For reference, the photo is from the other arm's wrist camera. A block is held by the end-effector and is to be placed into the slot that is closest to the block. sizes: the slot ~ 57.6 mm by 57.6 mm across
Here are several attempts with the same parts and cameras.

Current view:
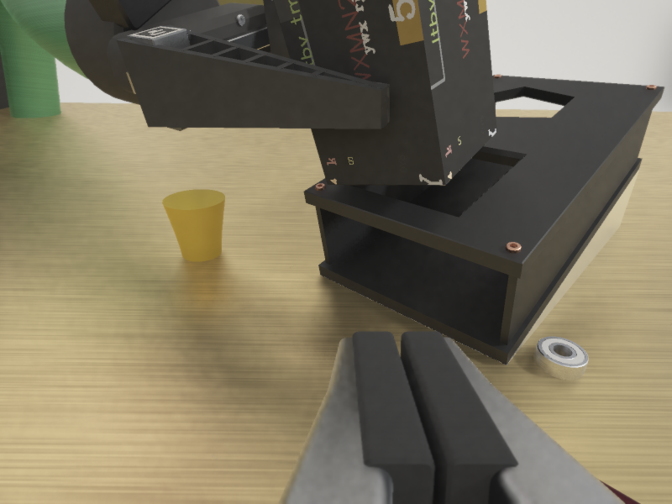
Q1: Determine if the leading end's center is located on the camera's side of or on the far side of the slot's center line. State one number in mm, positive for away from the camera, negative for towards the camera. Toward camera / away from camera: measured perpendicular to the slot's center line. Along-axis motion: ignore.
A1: -5.7
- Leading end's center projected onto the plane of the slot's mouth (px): (412, 174)
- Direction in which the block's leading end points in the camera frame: [0.26, 0.84, 0.47]
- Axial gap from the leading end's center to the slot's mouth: 7.6 mm

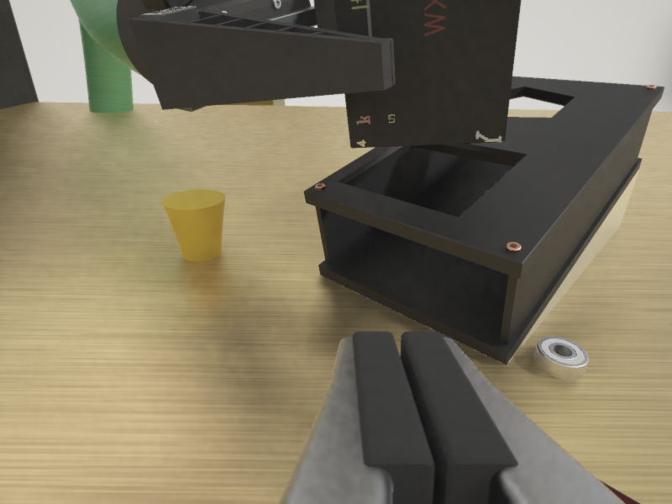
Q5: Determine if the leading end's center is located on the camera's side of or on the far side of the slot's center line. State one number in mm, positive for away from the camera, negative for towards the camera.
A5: -3.3
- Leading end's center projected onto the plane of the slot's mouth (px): (427, 171)
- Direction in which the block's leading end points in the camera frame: [0.13, 0.79, 0.60]
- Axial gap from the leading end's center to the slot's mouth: 24.2 mm

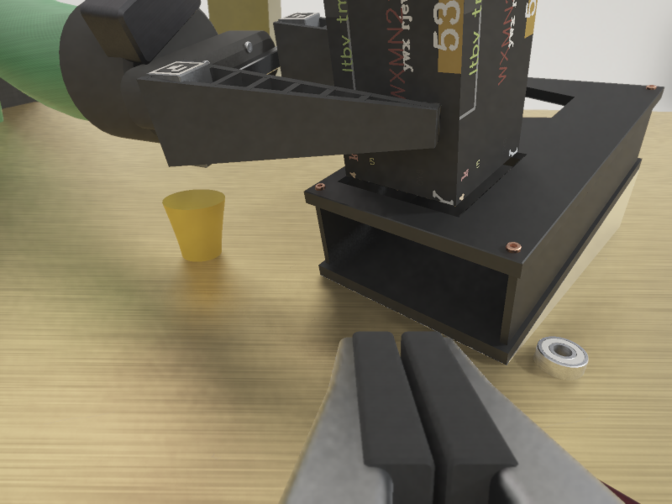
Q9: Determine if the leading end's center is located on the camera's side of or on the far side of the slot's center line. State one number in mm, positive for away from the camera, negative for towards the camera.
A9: 0.0
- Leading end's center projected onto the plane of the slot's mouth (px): (431, 167)
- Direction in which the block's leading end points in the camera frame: [0.13, 0.80, 0.59]
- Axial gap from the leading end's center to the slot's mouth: 1.8 mm
